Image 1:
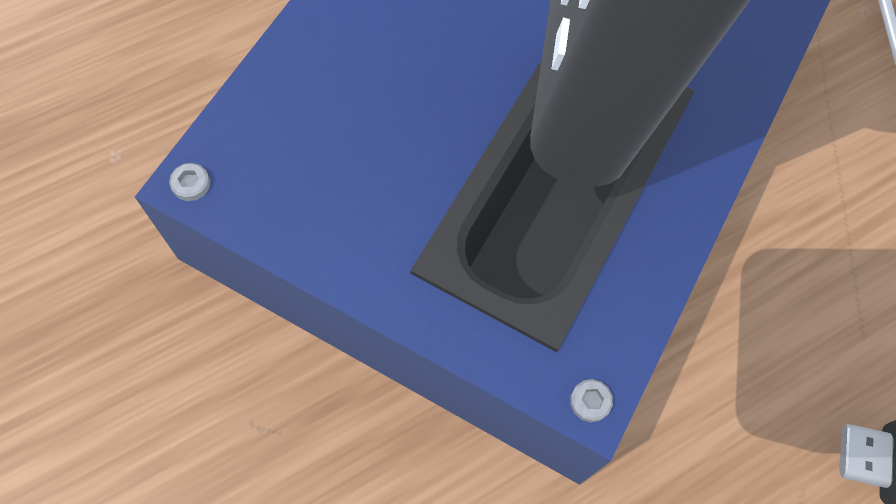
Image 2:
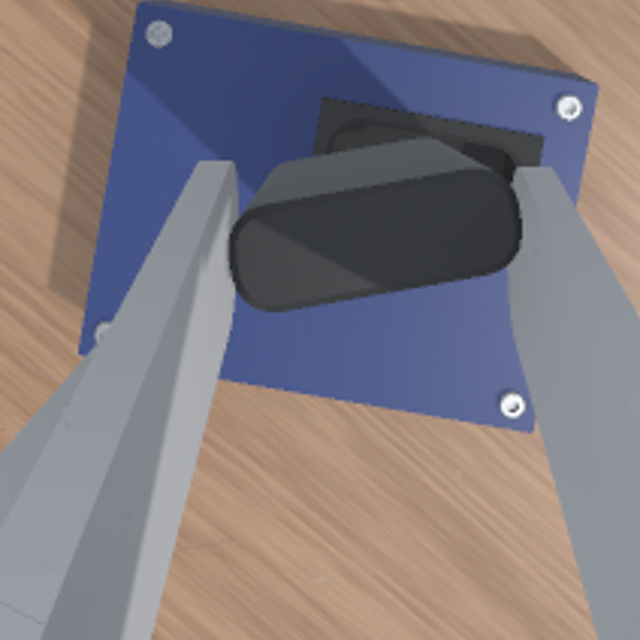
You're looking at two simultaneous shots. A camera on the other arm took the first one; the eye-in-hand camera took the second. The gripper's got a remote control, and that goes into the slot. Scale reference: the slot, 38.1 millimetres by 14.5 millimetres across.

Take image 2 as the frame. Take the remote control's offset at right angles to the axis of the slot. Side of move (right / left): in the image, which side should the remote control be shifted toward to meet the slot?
Right
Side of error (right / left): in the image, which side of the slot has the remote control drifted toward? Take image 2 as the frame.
Left
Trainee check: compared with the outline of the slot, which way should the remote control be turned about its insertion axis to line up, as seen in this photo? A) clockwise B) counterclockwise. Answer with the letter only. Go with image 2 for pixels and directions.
A
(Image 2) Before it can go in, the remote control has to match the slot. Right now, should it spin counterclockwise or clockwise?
clockwise
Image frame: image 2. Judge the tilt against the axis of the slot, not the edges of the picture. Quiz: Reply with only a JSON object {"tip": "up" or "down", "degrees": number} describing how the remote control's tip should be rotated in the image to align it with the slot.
{"tip": "up", "degrees": 6}
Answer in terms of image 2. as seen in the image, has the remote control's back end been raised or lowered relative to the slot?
it's been raised.
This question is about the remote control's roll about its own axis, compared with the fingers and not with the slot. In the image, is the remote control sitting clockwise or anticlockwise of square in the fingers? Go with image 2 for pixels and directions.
anticlockwise
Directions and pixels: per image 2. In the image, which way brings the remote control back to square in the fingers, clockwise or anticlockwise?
clockwise
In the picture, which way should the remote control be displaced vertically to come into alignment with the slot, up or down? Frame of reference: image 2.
Up
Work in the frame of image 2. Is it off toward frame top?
No
